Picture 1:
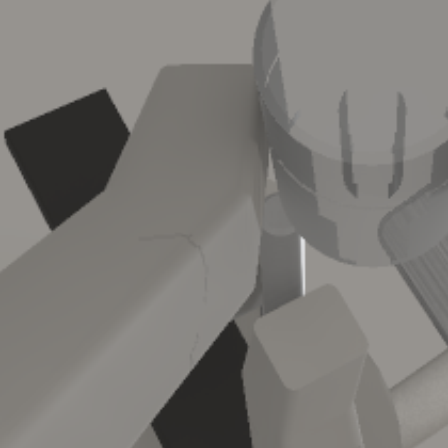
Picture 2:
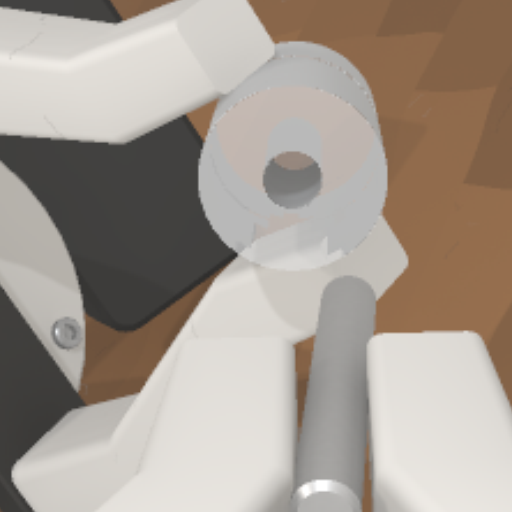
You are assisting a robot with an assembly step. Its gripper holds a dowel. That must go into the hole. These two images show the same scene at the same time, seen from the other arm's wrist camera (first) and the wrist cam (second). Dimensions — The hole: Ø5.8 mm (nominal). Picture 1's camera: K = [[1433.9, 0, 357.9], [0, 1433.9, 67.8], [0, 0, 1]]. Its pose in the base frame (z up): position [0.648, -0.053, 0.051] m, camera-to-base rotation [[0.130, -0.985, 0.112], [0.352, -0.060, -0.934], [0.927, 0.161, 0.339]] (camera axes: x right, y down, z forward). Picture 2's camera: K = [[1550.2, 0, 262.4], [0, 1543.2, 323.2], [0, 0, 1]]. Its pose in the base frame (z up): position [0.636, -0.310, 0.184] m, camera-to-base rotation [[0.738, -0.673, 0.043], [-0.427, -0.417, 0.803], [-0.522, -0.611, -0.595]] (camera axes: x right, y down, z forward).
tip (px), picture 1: (280,211)
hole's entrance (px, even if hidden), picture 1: (372,173)
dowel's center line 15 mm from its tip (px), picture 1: (282,263)
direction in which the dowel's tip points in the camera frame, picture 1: [0.03, -0.48, -0.88]
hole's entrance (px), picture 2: (292,180)
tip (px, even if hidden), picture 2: (348,298)
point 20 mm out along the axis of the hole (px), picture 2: (289,233)
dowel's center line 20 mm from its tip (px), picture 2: (338,395)
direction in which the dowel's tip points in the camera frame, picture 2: [0.09, -0.40, 0.91]
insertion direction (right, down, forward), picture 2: [0.03, -0.32, 0.95]
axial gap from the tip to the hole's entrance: 13 mm
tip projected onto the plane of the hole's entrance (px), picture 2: (346,259)
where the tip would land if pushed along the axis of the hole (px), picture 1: (272,172)
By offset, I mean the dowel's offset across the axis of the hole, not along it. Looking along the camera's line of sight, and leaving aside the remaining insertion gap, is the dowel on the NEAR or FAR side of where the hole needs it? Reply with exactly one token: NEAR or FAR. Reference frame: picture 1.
FAR
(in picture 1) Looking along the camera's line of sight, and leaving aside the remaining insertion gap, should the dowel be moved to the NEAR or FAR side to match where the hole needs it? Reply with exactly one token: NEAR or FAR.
NEAR
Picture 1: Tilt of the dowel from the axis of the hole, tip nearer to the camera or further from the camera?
further
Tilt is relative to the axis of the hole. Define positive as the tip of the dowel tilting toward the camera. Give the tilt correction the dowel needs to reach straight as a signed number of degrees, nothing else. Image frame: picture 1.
5.6
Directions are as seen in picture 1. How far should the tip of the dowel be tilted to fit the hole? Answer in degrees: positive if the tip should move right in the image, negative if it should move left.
-3.2°
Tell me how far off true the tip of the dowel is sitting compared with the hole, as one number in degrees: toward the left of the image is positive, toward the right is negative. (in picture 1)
-3.2°
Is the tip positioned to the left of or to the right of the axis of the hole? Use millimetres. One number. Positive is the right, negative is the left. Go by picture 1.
-10
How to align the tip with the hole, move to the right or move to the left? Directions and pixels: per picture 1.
right
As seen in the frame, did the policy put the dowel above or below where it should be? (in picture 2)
Below
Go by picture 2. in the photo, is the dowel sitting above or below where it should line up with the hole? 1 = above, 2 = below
2
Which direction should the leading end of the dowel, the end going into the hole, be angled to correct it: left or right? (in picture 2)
left
